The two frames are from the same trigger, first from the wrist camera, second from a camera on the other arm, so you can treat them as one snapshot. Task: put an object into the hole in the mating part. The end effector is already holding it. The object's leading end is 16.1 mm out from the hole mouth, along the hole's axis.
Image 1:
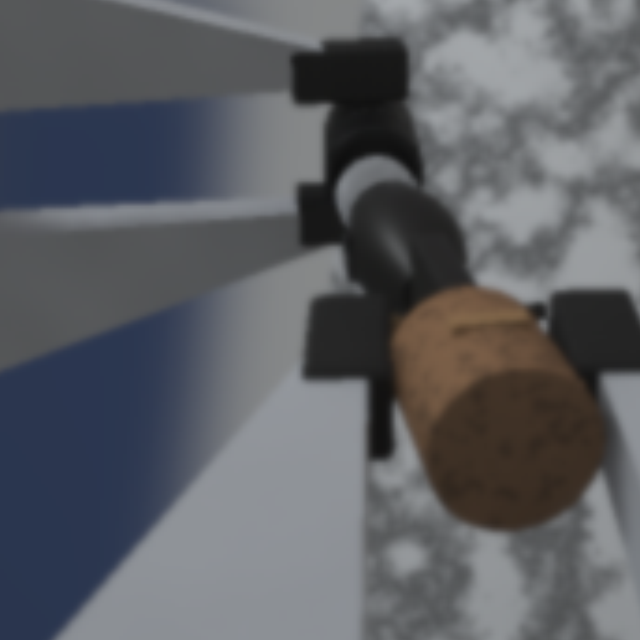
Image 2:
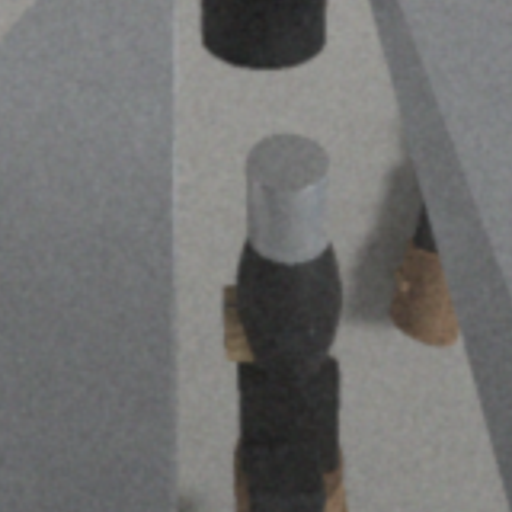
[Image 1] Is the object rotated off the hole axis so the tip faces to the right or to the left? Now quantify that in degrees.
left, 8°
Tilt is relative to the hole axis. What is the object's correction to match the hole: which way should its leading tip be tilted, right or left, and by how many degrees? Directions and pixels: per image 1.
Right, 8 degrees
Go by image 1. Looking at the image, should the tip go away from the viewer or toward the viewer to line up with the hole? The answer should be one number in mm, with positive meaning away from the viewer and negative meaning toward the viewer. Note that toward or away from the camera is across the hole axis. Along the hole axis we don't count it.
2.9
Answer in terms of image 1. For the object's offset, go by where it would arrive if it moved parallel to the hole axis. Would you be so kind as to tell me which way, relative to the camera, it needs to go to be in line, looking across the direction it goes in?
Away from the camera
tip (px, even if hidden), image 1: (374,193)
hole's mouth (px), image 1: (374,176)
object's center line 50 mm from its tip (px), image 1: (460,349)
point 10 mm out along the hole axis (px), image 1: (376,199)
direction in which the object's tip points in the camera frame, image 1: [-0.16, -0.35, 0.92]
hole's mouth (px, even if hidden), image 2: (263,40)
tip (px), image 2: (288,161)
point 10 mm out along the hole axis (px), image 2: (263,115)
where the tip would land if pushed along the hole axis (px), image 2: (288,41)
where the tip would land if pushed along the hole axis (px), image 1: (371,157)
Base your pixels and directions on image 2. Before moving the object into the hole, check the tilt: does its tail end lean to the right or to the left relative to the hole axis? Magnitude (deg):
0°
